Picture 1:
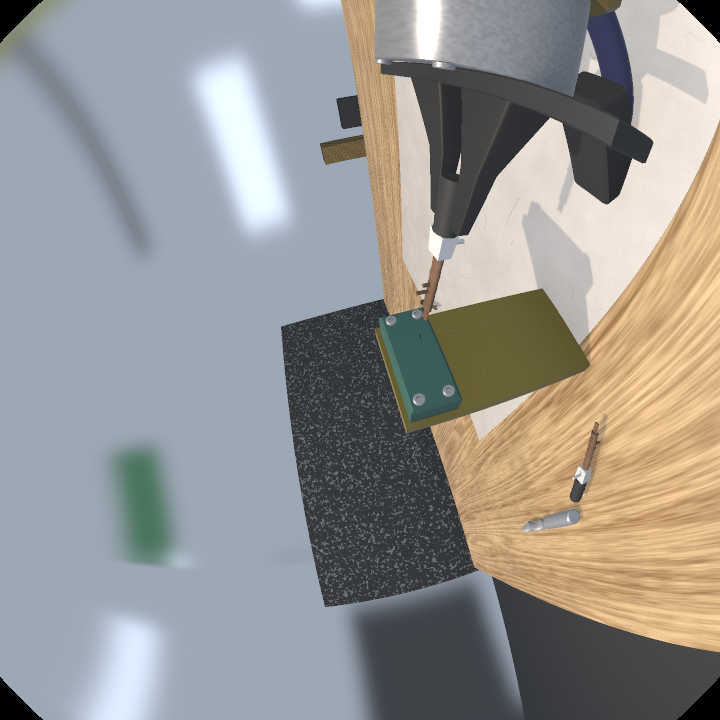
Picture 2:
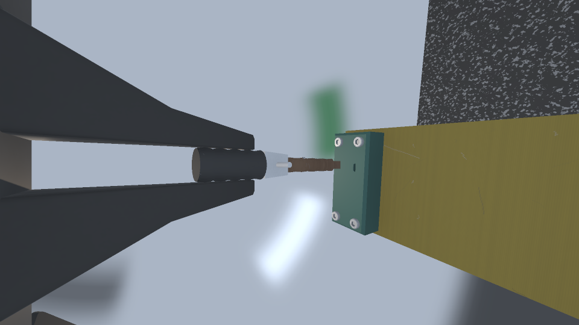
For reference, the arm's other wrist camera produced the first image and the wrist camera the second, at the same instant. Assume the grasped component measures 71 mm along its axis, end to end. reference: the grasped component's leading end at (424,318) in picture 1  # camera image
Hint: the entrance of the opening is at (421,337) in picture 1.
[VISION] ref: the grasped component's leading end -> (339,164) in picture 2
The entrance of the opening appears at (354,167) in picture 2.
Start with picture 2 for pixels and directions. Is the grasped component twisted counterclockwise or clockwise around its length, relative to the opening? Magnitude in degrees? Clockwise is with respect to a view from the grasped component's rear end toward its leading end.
Unclear from this view: somewhere between 14° clockwise and 20° counterclockwise. A closer look or another angle would help.

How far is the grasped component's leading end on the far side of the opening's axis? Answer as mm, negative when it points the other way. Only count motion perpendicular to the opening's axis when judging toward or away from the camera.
-1.8

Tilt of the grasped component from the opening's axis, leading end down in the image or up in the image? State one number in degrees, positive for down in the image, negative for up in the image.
2

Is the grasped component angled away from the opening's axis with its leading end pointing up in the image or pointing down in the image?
down

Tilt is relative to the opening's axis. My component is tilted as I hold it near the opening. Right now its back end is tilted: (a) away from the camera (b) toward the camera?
b

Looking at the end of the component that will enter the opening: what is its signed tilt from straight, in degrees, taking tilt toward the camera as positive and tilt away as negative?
-8°

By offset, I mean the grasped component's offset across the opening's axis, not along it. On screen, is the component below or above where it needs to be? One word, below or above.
above

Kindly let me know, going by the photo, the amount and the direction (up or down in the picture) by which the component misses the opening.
Up, 1.9 mm
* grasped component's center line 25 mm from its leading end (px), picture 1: (433,279)
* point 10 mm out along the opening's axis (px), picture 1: (422,326)
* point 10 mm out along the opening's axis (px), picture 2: (342,168)
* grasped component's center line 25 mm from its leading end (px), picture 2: (306,164)
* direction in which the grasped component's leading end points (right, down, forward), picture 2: [0.76, 0.00, 0.65]
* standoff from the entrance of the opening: 13.4 mm
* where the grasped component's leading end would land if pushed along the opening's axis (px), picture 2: (356,164)
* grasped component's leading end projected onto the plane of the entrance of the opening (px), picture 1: (422,333)

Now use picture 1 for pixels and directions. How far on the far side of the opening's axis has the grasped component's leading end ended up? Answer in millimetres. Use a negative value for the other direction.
2.6

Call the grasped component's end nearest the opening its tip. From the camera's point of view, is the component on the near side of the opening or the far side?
The far side.
